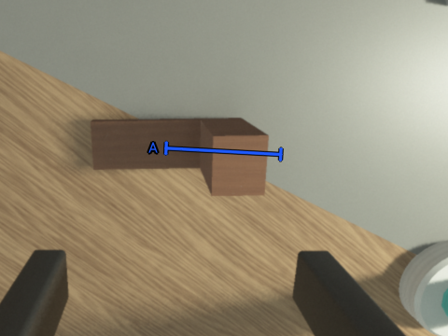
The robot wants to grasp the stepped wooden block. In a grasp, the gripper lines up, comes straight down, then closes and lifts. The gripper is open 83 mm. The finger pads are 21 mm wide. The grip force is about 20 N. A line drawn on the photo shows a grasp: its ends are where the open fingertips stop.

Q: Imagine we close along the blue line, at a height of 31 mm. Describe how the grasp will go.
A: It's held firmly, and lifts cleanly.
